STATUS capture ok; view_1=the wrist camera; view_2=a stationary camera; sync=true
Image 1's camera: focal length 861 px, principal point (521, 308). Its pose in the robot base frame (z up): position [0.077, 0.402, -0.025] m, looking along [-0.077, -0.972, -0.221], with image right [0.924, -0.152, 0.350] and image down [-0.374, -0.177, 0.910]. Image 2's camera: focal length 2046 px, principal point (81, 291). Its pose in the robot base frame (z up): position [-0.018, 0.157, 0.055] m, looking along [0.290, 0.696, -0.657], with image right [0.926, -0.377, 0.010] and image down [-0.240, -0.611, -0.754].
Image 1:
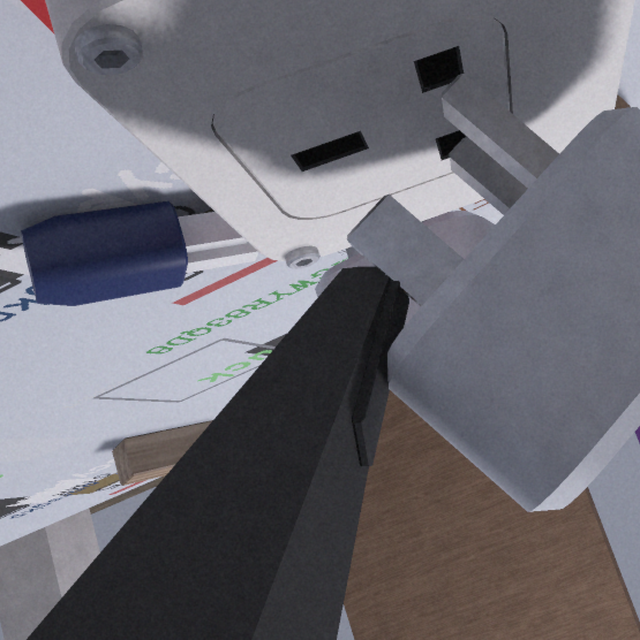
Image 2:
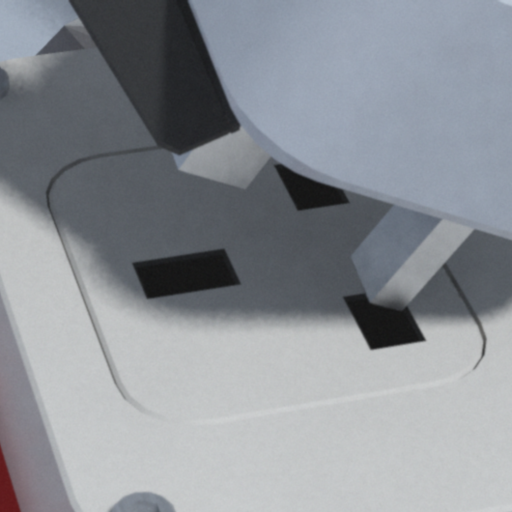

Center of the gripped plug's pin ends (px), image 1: (406, 176)
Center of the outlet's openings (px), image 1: (383, 133)
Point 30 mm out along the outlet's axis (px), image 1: (456, 335)
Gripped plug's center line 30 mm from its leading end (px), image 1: (578, 325)
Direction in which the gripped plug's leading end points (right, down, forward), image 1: [-0.75, -0.65, 0.06]
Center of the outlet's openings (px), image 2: (257, 262)
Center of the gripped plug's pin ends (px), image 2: (265, 187)
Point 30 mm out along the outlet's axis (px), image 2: (279, 12)
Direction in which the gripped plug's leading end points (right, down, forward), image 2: [-0.50, 0.66, 0.56]
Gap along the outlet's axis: 7.9 mm
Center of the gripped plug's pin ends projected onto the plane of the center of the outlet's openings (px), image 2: (260, 248)
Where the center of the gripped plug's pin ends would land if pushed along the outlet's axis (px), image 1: (387, 124)

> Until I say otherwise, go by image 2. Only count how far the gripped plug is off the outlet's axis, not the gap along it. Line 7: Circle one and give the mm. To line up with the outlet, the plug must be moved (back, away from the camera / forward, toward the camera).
Forward, toward the camera, 2.2 mm

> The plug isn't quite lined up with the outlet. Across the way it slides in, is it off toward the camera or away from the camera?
away

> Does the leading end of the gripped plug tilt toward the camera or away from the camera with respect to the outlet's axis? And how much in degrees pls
Toward, 5 degrees

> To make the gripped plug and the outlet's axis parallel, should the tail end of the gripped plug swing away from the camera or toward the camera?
Toward

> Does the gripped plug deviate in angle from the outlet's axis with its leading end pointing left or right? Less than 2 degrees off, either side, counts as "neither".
Left

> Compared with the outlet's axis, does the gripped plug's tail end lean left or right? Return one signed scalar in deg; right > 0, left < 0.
29
